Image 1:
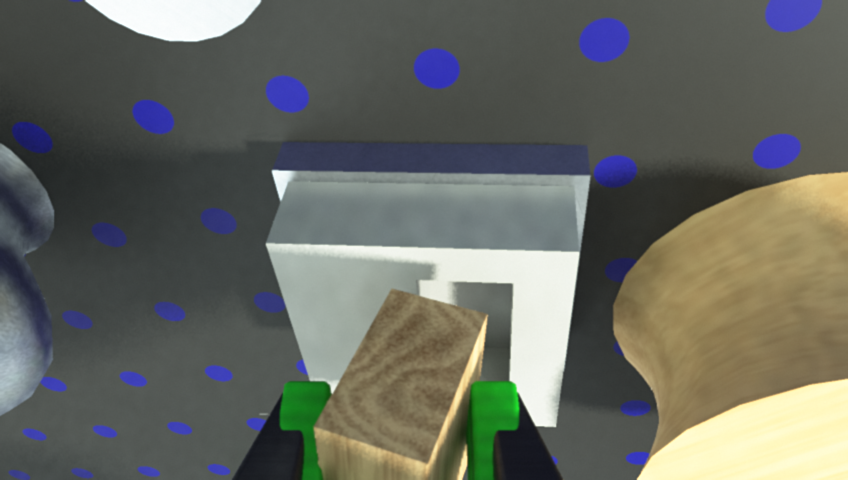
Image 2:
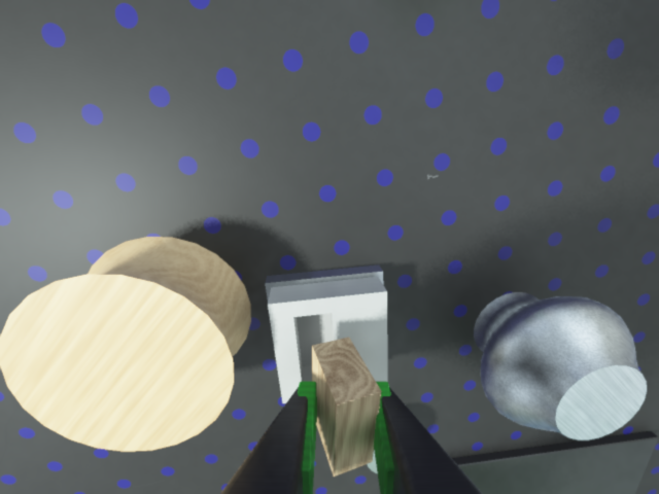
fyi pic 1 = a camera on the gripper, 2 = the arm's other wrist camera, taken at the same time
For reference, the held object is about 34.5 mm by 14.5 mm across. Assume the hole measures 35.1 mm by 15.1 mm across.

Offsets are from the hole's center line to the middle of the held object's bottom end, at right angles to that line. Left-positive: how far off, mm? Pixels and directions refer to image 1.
5 mm
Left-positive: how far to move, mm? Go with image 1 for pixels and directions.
-5 mm
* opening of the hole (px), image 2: x=316, y=351
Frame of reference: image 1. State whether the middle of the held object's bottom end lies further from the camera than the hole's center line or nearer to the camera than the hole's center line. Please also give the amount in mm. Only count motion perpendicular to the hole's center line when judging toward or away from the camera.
nearer, 4 mm
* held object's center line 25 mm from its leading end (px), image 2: x=355, y=434
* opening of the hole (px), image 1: x=466, y=348
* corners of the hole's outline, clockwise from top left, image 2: x=293, y=317, x=331, y=312, x=336, y=383, x=302, y=387
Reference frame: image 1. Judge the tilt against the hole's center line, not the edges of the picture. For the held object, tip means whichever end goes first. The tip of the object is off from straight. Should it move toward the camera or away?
toward
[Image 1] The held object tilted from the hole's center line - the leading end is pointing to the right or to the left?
right
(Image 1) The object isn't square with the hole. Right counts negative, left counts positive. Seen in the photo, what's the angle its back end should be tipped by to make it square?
-14°
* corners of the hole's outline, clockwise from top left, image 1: x=415, y=280, x=513, y=283, x=508, y=405, x=429, y=401
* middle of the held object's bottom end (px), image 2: x=329, y=375
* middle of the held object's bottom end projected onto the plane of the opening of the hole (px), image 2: x=327, y=359
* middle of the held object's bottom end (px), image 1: x=435, y=376
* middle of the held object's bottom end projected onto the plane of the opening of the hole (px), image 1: x=439, y=331
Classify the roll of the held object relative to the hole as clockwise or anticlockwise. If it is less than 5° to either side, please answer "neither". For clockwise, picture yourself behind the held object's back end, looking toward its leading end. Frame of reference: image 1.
neither
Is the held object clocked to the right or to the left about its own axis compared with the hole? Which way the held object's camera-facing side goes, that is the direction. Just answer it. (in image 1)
right
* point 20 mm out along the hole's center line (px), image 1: x=459, y=456
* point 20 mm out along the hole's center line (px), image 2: x=319, y=388
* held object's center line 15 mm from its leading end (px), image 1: x=401, y=454
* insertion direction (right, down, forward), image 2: [-0.10, -0.32, 0.94]
